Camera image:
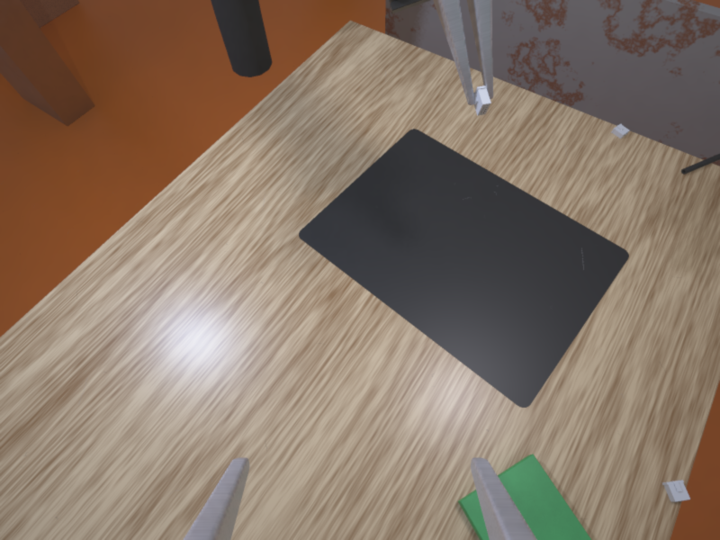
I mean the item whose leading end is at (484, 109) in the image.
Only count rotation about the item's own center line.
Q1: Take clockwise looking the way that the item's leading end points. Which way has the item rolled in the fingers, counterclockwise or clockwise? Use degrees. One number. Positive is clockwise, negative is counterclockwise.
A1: -14
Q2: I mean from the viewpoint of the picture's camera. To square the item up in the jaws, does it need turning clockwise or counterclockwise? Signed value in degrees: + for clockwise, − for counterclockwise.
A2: -14
